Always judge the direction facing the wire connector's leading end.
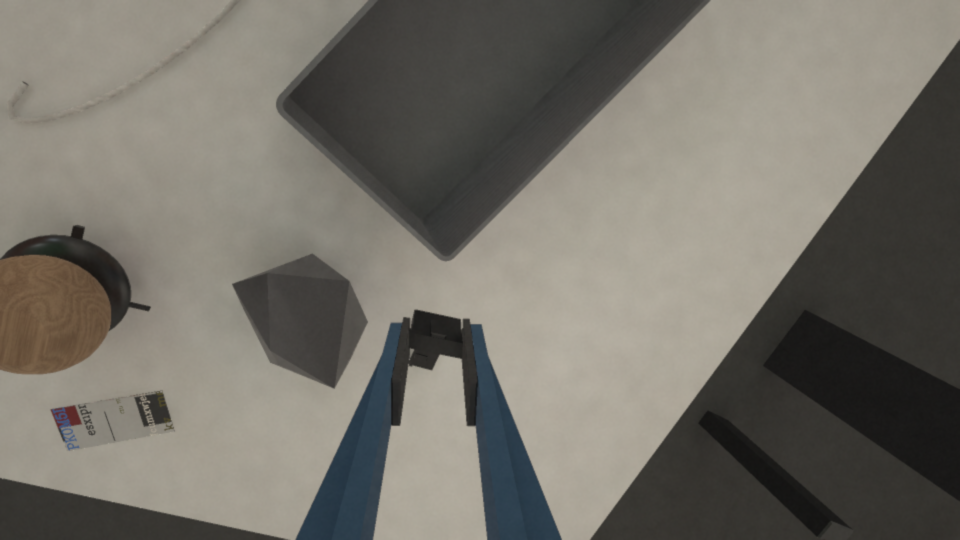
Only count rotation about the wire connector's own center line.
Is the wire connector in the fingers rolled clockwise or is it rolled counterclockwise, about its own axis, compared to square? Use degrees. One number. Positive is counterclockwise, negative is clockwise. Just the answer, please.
+12
